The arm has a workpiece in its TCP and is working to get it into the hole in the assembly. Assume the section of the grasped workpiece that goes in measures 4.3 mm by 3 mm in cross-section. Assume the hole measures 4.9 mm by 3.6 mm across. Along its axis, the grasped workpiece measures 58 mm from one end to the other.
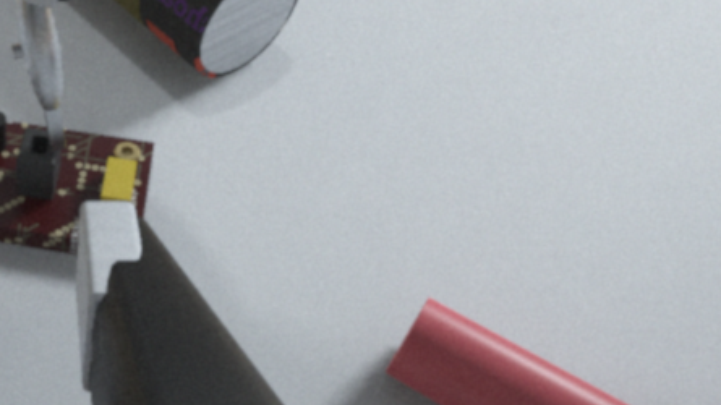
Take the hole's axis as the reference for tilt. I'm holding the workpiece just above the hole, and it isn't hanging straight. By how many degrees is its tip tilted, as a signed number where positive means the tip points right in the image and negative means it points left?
9.3°
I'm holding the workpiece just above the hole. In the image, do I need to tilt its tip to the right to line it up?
No
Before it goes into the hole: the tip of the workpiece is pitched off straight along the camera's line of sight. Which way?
Toward the lens
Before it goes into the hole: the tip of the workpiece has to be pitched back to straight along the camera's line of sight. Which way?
Away from the lens
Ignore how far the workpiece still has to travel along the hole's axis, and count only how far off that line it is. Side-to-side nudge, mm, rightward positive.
-3.7 mm
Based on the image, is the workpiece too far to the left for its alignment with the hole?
No
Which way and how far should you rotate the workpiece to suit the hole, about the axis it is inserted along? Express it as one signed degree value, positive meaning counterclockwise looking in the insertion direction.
-20.9°
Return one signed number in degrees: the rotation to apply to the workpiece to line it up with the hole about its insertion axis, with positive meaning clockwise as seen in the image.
20.9
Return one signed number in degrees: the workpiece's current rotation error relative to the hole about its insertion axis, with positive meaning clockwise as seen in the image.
-20.9
